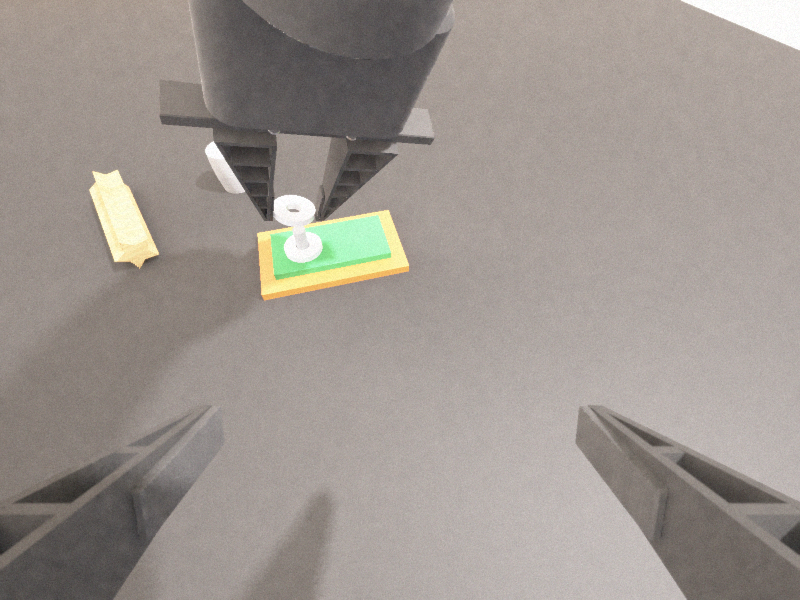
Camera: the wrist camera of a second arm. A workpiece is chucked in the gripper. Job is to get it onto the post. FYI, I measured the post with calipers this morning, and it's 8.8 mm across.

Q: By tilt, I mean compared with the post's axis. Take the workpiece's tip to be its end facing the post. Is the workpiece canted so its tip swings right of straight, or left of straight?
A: Left

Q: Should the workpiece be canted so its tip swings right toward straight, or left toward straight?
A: Right

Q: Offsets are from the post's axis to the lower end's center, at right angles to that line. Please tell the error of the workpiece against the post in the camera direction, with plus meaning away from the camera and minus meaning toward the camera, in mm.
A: -5 mm
